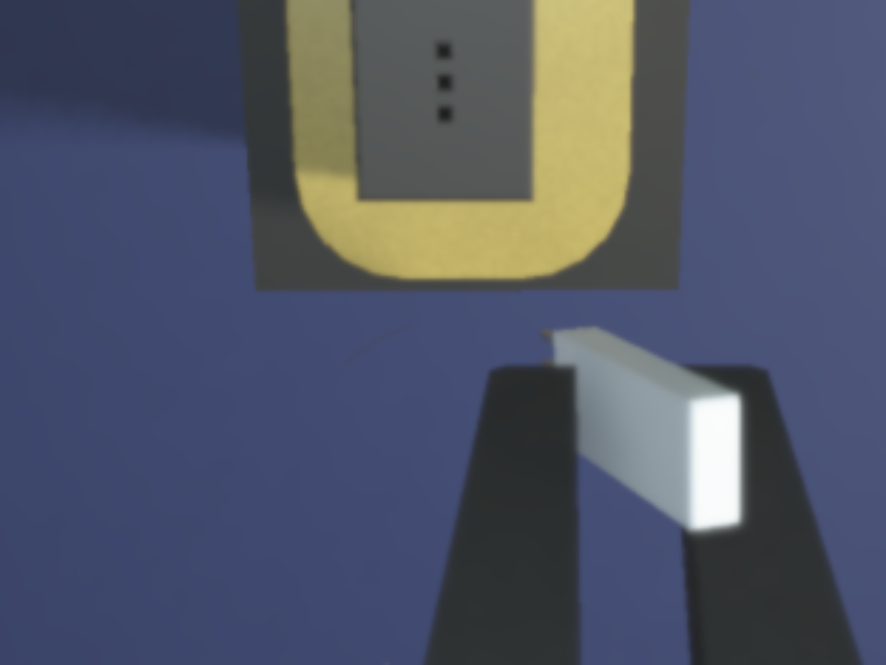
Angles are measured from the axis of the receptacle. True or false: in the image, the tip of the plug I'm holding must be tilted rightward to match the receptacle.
True

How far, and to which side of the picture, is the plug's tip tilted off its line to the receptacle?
19° to the left

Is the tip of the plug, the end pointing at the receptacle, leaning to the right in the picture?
No

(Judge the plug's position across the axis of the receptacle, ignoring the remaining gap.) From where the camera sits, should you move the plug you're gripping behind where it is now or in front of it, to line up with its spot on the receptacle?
In front

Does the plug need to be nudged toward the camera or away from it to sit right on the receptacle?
Toward it

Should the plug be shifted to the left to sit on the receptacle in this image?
Yes

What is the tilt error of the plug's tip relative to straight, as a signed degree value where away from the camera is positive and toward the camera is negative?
+8°
